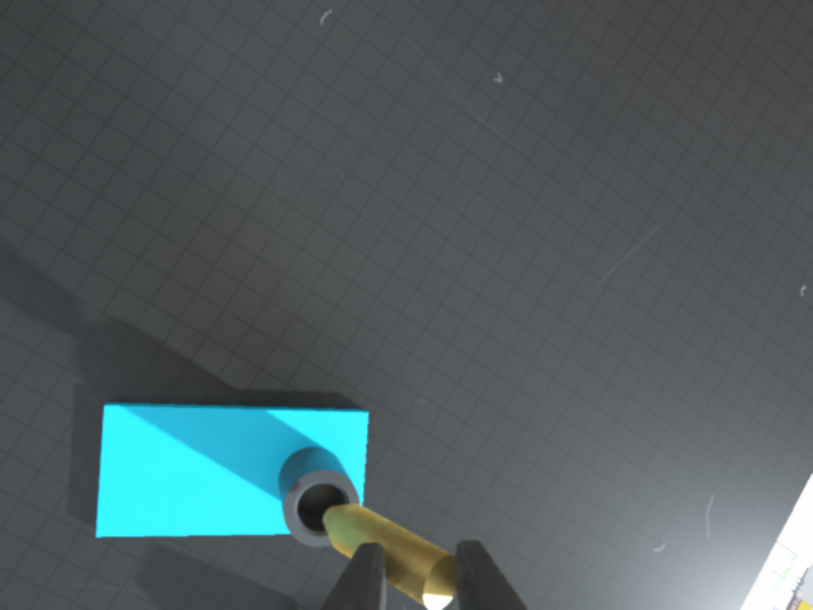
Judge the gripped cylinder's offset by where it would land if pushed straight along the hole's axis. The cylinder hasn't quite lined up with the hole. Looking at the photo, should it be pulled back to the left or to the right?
It should be pulled back to the left.
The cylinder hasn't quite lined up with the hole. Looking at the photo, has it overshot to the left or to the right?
It has overshot to the right.
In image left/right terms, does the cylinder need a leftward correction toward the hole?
Yes
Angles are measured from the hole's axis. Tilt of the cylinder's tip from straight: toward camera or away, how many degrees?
Toward, 18.3°
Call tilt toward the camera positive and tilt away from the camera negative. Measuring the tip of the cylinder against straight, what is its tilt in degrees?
+18.3°
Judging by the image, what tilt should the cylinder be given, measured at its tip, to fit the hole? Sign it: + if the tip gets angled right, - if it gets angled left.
26.1°
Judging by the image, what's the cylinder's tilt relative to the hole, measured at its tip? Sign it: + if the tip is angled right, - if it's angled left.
-26.1°
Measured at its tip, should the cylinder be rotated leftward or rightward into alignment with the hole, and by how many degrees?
Rightward, 26.1°
